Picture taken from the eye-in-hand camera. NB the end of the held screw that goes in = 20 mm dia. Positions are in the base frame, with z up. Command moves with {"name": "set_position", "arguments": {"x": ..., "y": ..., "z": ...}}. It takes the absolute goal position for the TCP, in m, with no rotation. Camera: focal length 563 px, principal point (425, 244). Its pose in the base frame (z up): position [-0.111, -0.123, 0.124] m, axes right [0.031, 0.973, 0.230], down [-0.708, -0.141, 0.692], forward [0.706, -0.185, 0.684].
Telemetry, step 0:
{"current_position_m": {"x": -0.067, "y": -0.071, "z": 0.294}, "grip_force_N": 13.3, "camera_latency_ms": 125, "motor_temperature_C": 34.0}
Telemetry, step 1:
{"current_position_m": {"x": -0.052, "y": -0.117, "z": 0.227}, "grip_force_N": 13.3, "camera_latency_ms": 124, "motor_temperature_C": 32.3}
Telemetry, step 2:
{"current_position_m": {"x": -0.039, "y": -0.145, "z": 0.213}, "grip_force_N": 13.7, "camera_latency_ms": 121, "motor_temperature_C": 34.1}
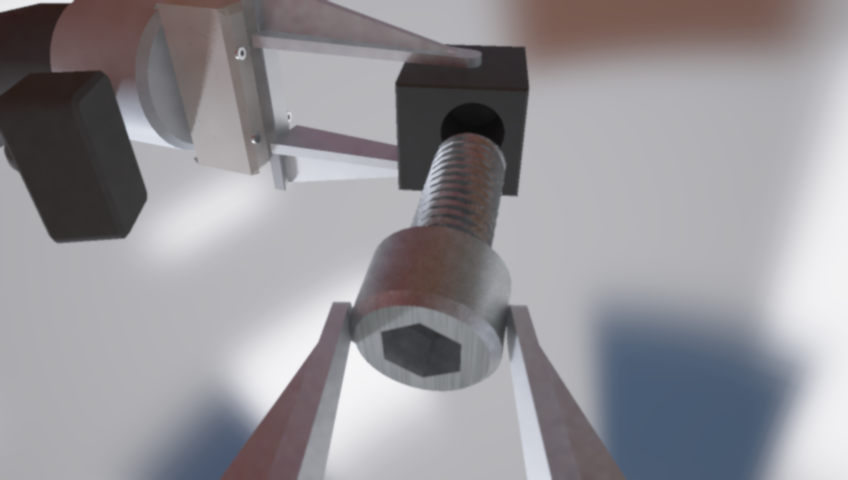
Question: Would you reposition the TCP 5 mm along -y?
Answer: {"name": "set_position", "arguments": {"x": -0.039, "y": -0.150, "z": 0.213}}

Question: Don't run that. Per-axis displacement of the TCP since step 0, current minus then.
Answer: {"x": 0.028, "y": -0.074, "z": -0.081}
